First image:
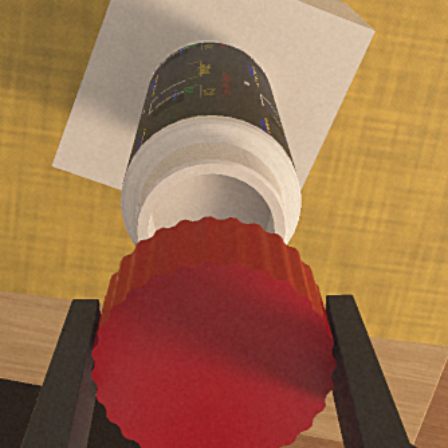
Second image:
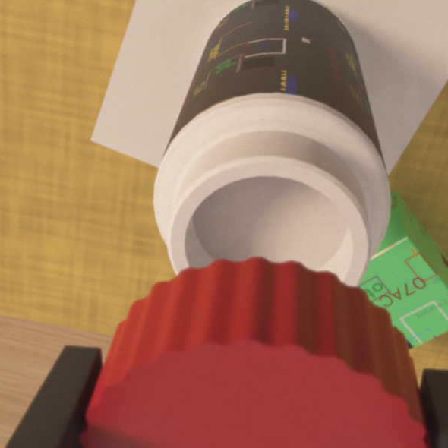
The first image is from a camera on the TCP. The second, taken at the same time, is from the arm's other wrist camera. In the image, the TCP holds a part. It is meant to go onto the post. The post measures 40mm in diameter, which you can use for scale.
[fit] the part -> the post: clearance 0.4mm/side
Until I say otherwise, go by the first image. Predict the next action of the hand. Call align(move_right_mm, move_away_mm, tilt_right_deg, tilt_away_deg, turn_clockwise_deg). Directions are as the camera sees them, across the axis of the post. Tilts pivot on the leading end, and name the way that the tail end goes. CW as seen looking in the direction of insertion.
align(0.0, 0.4, 0, 0, 0)
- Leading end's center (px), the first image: [213, 314]
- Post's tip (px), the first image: [211, 231]
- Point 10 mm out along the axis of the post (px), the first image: [211, 252]
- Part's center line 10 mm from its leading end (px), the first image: [213, 346]
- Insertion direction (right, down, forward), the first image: [-0.01, -0.27, 0.96]
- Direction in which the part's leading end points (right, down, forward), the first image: [-0.01, -0.27, 0.96]
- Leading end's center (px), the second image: [258, 380]
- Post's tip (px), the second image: [267, 250]
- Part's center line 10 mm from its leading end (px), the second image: [255, 433]
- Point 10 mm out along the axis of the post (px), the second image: [265, 281]
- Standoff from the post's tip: 34.4 mm
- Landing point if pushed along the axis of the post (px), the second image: [267, 251]
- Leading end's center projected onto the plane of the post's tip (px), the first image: [211, 230]
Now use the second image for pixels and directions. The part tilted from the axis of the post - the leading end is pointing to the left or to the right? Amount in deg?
0°
